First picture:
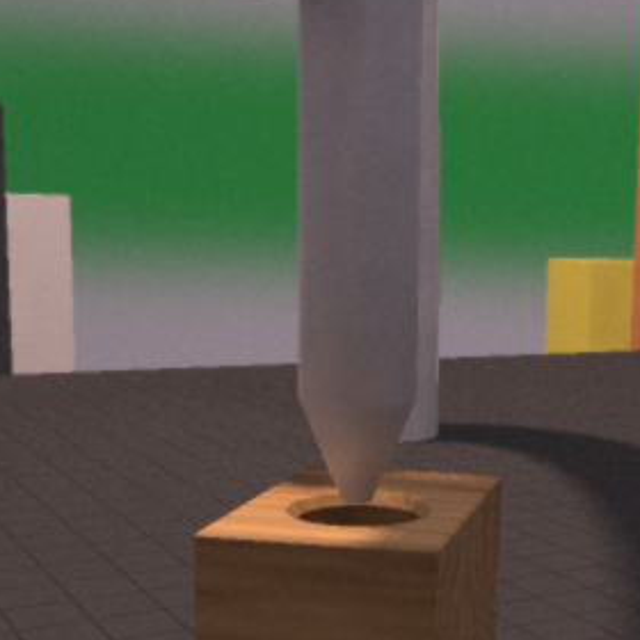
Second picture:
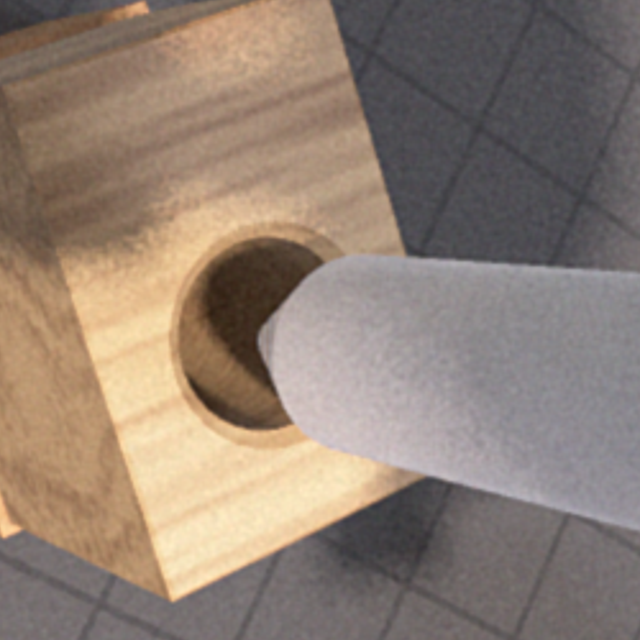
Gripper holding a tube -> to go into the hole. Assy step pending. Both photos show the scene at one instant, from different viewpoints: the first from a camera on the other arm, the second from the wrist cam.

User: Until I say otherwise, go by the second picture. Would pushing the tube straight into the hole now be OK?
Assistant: Yes. It's lined up and straight, so push it straight in.
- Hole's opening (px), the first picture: x=359, y=509
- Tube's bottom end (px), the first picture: x=356, y=500
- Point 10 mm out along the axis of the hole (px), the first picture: x=359, y=443
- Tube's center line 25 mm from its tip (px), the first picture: x=358, y=332
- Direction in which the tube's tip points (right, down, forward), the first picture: [-0.03, 0.98, 0.17]
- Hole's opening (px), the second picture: x=273, y=335
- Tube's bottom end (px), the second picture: x=279, y=340
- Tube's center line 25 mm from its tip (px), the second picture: x=420, y=363
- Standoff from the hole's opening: 1 mm
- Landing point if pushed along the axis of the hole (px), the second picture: x=272, y=339
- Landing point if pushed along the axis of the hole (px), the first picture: x=356, y=509
